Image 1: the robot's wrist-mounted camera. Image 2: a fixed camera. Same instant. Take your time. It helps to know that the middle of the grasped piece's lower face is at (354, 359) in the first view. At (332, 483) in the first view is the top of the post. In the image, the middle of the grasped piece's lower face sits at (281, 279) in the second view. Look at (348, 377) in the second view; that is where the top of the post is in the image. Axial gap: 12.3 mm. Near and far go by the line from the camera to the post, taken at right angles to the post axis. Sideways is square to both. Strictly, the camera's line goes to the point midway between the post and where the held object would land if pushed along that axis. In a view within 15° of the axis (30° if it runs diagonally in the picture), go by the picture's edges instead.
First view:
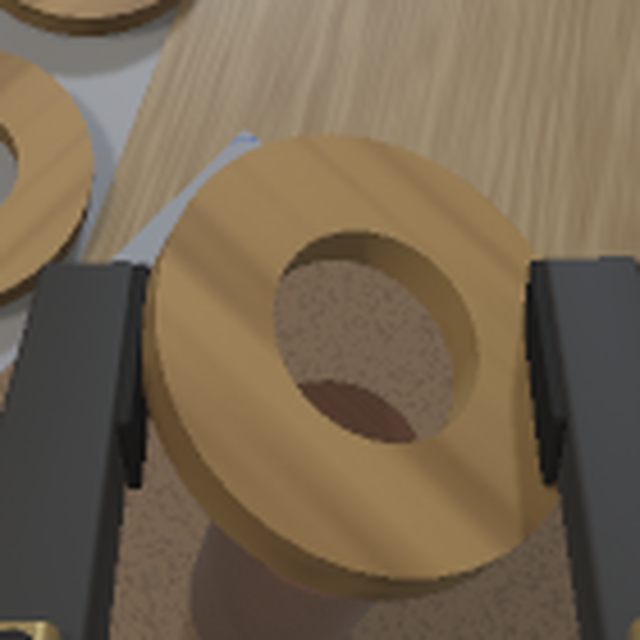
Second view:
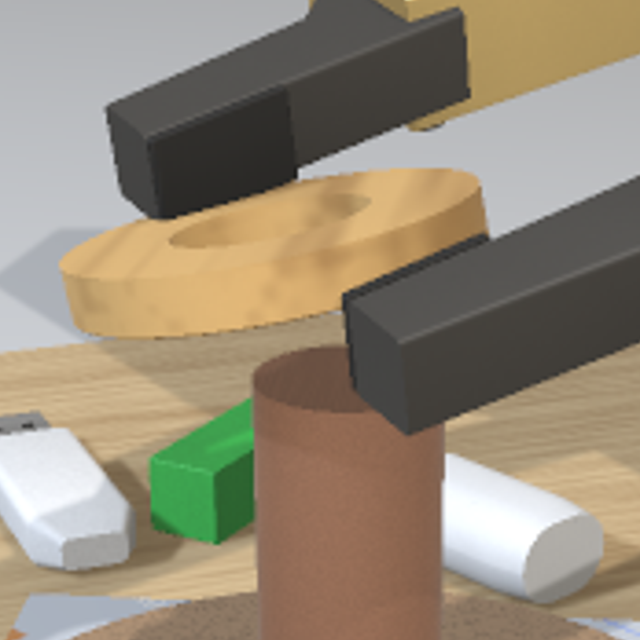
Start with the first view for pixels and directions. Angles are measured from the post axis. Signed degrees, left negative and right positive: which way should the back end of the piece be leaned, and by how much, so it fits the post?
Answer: -7.4°
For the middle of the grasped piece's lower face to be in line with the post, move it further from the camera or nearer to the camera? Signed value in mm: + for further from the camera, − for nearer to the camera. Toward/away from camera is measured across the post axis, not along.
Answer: -7.1
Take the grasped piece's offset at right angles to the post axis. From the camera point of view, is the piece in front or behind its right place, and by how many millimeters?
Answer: Behind, 7.1 mm
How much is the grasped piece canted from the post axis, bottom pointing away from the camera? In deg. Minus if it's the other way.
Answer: -10.2
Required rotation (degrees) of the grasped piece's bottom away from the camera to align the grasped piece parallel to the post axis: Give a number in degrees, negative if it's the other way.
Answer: +10.2
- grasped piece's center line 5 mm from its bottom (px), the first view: (373, 336)
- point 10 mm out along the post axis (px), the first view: (349, 452)
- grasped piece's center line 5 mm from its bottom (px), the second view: (271, 231)
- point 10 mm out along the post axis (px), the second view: (348, 287)
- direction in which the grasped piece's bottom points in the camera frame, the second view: [0.18, 0.91, 0.36]
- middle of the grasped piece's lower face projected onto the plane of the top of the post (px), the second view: (283, 391)
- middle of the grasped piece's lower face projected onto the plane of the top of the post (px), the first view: (333, 402)
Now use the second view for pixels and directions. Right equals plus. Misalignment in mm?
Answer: -6.9 mm
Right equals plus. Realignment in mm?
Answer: 6.9 mm
